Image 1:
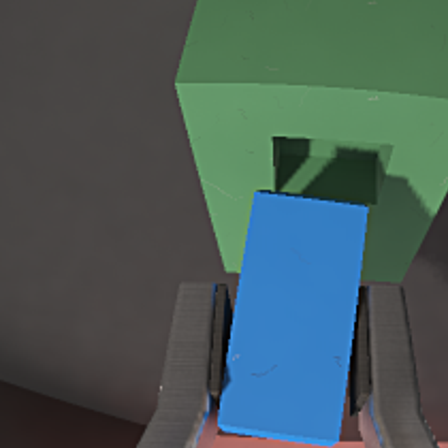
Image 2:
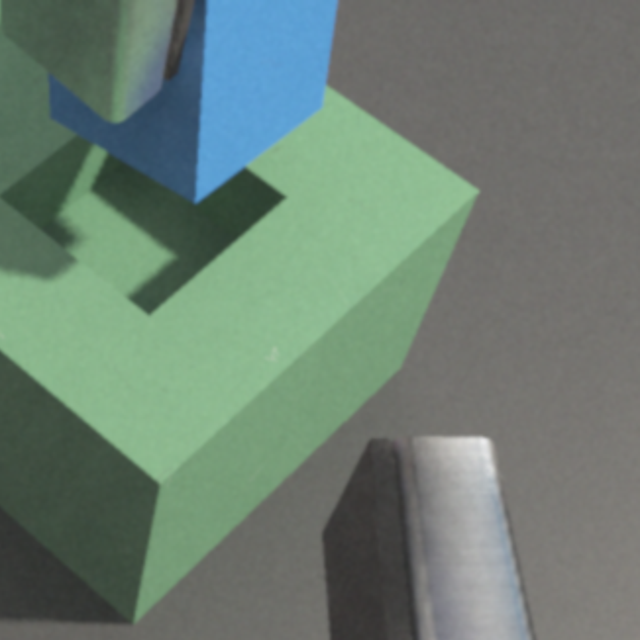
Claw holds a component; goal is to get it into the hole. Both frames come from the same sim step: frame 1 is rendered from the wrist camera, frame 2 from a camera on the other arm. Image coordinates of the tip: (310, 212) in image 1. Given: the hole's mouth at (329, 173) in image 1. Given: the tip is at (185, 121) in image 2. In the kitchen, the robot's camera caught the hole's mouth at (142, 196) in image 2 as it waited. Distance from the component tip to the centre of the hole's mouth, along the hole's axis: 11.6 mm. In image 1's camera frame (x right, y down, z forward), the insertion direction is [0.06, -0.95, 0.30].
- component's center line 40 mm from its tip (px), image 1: (283, 404)
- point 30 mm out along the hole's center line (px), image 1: (324, 299)
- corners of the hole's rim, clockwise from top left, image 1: (272, 136), (394, 144), (376, 204), (275, 198)
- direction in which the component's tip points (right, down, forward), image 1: [0.14, -0.98, 0.15]
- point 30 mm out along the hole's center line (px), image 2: (166, 3)
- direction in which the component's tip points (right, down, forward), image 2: [0.04, 0.59, 0.81]
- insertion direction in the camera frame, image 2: [-0.02, 0.45, 0.89]
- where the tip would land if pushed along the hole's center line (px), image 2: (175, 188)
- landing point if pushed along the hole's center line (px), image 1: (313, 167)
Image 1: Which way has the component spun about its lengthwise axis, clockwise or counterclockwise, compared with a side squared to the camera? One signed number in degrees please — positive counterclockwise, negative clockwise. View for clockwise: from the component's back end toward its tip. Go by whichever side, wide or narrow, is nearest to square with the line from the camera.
+2
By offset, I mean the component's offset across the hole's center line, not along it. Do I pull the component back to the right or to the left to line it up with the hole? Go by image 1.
right
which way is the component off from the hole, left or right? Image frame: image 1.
left
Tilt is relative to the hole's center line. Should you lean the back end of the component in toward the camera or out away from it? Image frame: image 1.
toward
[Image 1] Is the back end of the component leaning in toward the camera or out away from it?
away
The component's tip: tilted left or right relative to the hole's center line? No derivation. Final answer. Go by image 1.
right
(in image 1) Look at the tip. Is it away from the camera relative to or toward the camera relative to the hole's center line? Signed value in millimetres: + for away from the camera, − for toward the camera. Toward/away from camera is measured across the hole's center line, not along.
-2
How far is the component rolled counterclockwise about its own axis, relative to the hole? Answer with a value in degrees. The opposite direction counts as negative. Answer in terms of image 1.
0
